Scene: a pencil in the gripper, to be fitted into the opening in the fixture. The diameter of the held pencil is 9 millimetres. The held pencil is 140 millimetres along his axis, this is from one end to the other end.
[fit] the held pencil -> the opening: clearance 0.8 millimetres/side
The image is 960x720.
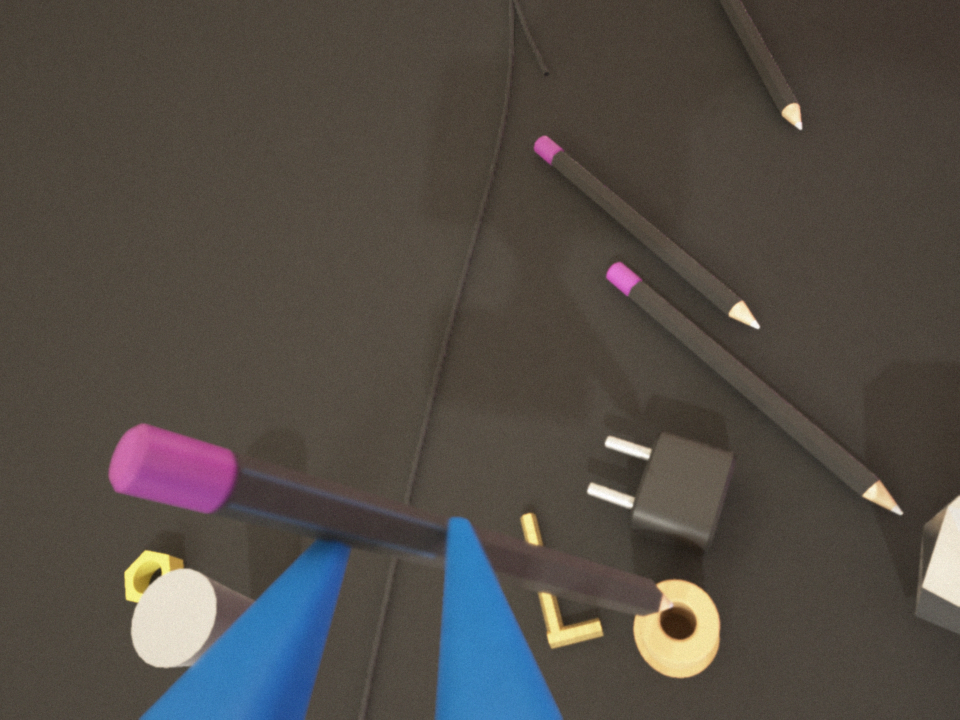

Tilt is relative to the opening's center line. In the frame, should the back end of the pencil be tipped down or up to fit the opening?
down

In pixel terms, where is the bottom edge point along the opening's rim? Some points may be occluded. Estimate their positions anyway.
(680, 639)

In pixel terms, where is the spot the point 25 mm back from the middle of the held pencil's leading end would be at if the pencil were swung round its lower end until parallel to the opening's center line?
(673, 589)

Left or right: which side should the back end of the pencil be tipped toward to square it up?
Right

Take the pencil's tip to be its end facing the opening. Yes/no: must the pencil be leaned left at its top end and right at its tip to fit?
no

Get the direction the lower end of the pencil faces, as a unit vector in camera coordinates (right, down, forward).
[0.67, 0.36, 0.64]

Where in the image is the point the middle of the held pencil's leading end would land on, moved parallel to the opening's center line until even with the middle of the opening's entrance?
(670, 619)

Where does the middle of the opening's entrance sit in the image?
(678, 620)
